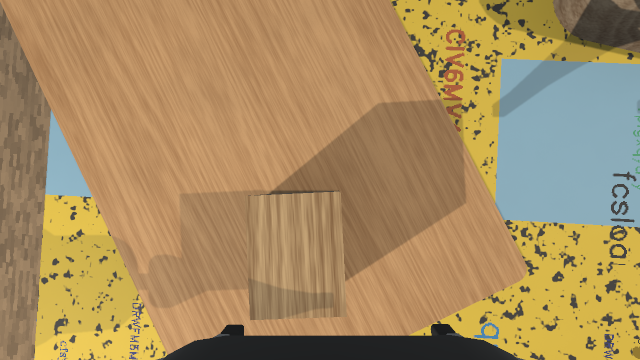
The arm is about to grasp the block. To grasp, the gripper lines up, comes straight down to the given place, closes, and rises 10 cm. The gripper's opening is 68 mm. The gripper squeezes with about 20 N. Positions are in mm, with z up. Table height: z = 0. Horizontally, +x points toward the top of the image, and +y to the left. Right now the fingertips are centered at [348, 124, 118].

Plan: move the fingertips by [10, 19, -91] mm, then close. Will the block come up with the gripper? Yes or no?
Yes

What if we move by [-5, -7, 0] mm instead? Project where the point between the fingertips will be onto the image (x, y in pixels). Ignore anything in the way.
[355, 348]

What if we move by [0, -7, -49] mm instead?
[349, 296]
